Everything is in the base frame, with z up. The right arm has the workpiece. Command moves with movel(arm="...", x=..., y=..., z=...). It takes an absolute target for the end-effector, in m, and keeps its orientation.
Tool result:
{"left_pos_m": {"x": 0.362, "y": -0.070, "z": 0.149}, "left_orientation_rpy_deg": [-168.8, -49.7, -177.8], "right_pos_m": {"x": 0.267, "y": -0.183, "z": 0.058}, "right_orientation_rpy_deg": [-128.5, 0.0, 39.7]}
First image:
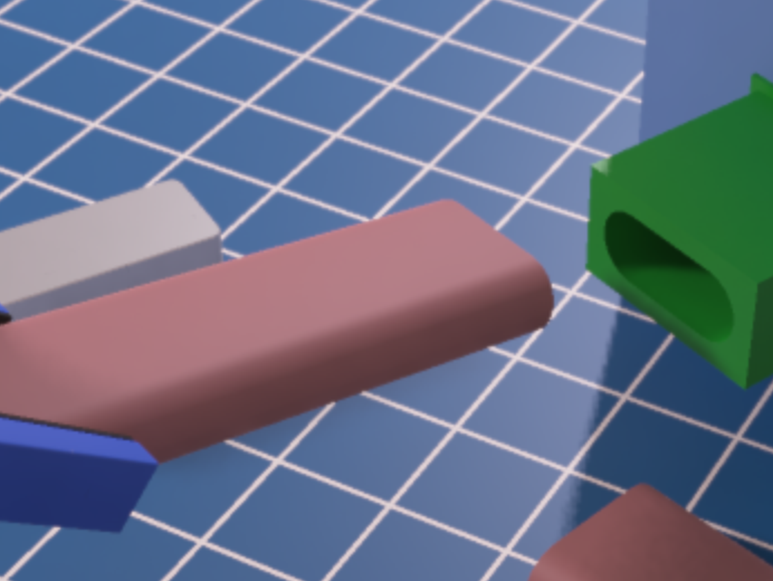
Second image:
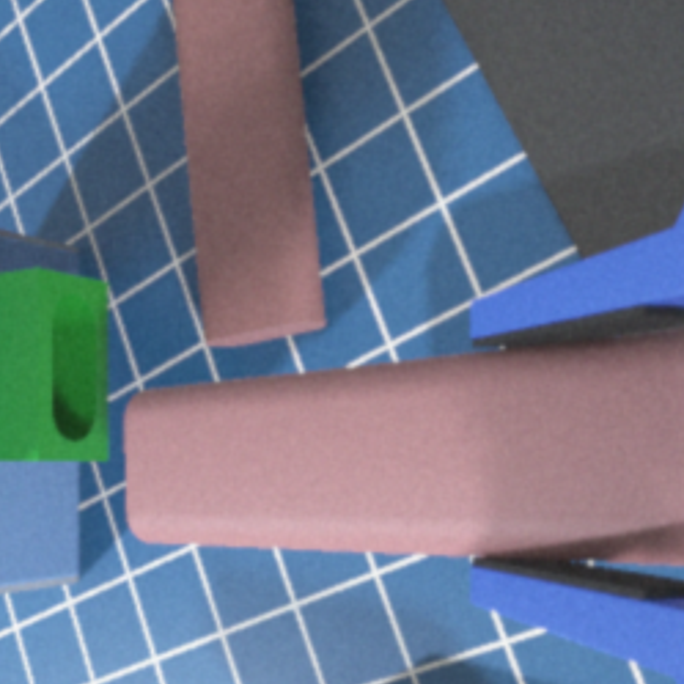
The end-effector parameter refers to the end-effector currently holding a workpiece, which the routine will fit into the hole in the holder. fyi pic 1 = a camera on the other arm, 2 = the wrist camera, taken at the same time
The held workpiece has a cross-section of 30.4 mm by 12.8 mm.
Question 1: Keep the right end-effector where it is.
movel(arm="right", x=0.267, y=-0.183, z=0.058)
